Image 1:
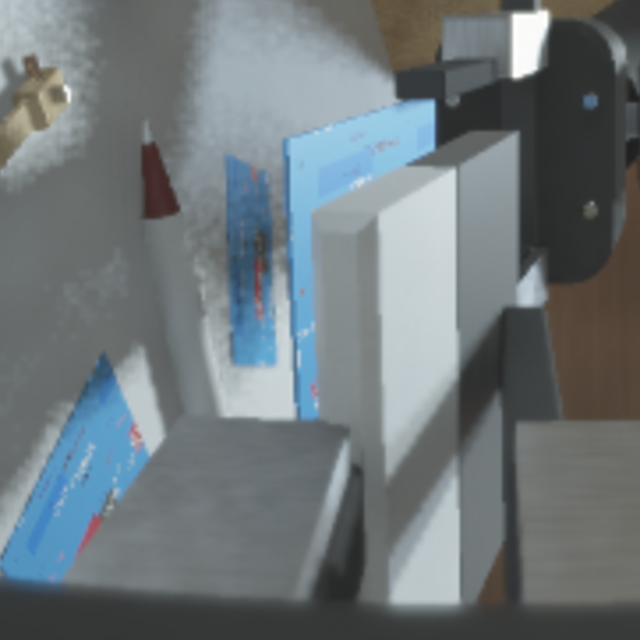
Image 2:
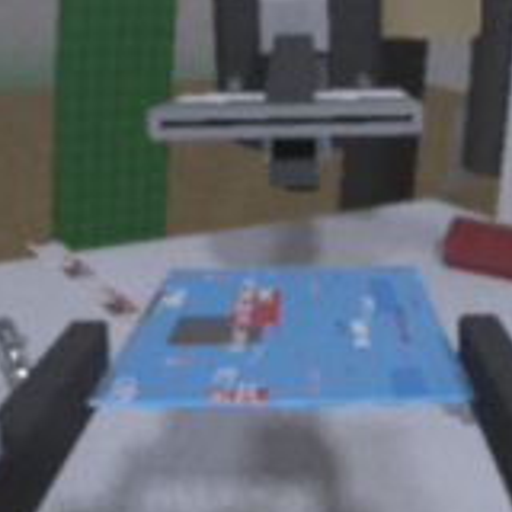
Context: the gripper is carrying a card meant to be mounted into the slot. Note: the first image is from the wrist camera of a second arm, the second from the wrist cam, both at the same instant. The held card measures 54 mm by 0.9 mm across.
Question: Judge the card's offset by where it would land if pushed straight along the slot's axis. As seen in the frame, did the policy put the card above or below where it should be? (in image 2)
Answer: Below
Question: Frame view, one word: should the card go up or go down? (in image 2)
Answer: up
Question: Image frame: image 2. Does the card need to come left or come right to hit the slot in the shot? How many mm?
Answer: Left, 1 mm
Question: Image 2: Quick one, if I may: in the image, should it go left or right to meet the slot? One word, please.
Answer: left
